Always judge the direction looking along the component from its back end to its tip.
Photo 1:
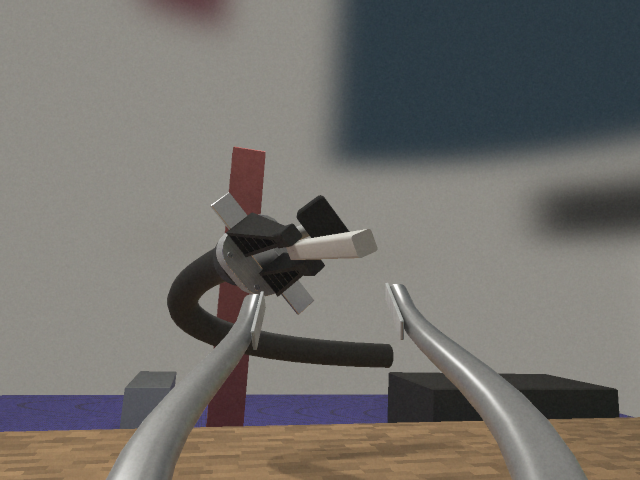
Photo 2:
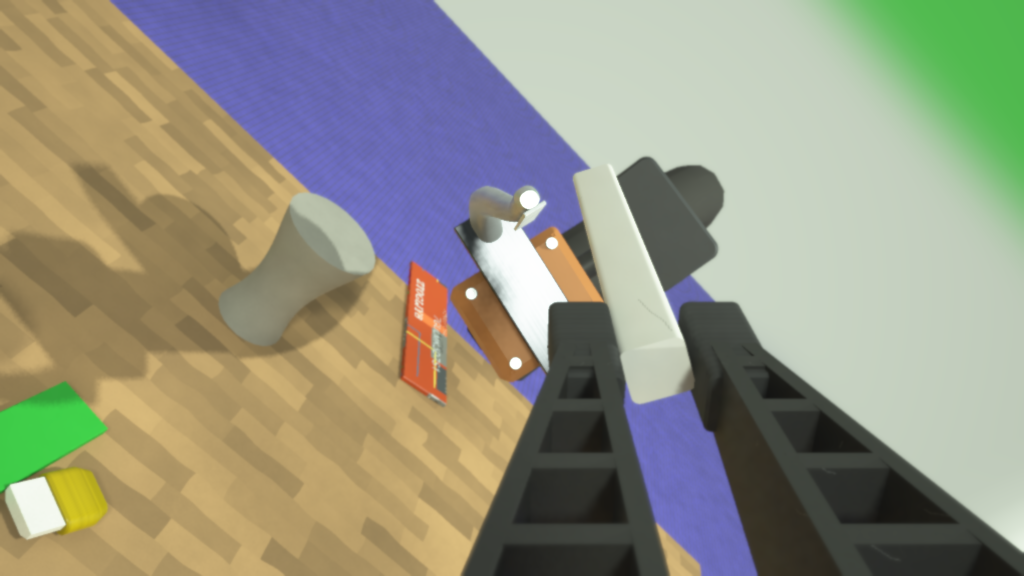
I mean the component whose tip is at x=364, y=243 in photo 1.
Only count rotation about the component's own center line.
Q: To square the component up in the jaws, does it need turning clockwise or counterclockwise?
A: Clockwise

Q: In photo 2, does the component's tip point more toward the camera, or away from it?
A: Away

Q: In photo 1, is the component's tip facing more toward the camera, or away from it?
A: Toward

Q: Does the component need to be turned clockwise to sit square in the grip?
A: Yes
